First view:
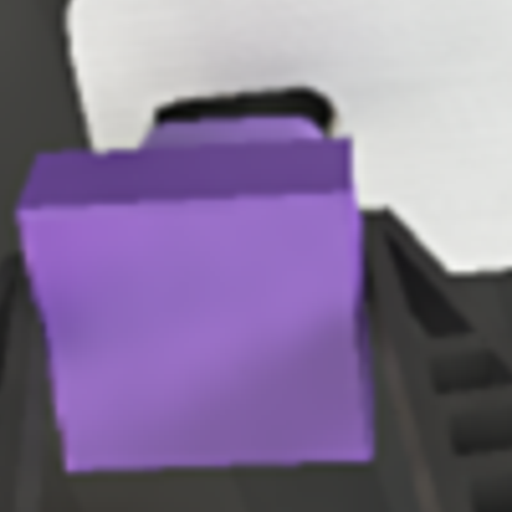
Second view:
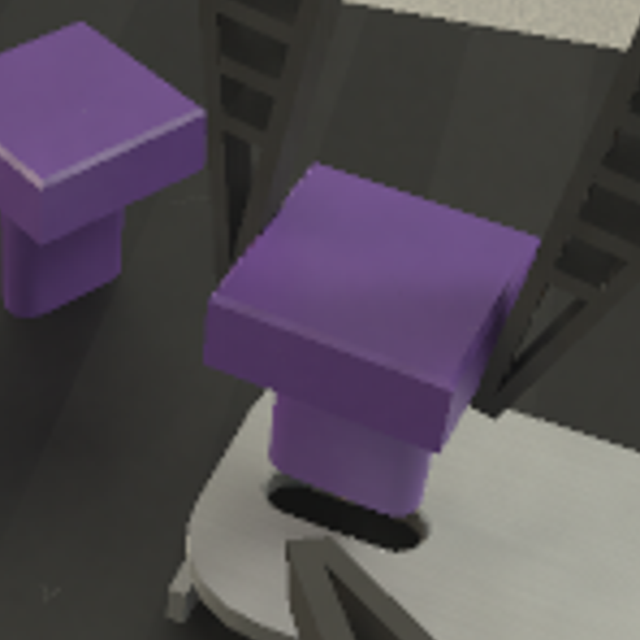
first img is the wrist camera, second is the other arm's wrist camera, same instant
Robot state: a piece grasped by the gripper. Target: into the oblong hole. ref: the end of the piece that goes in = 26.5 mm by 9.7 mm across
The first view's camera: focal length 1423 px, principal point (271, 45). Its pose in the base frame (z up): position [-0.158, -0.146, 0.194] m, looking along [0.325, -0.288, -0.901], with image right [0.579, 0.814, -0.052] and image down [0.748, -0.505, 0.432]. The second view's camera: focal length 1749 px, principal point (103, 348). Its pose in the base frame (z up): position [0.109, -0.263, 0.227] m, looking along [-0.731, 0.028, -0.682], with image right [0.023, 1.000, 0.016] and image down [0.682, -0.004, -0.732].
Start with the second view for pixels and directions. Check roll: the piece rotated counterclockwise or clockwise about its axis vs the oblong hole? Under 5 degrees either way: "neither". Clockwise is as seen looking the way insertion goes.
neither
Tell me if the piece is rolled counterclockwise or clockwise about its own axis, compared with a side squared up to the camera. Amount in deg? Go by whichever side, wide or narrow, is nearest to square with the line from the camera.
Clockwise, 16.4 degrees
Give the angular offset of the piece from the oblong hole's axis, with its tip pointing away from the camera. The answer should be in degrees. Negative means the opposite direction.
0.1
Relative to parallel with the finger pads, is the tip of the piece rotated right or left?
Right
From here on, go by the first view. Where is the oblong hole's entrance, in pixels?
(242, 127)
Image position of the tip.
(231, 146)
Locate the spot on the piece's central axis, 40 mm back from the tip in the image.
(206, 315)
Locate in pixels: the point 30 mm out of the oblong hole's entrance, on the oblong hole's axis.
(226, 241)
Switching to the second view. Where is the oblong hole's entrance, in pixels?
(345, 507)
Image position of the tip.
(344, 478)
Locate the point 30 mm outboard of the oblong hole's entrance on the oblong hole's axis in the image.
(367, 375)
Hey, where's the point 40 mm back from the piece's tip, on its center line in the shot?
(374, 292)
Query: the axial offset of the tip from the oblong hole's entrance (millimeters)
6.1 mm
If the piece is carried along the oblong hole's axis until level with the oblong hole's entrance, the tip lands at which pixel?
(340, 503)
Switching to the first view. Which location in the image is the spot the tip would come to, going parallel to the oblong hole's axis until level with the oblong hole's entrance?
(234, 125)
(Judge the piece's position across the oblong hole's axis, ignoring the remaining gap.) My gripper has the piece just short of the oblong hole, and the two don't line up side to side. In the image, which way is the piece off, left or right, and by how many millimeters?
Left, 1.1 mm
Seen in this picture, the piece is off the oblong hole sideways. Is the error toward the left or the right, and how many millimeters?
Toward the left, 1.1 mm
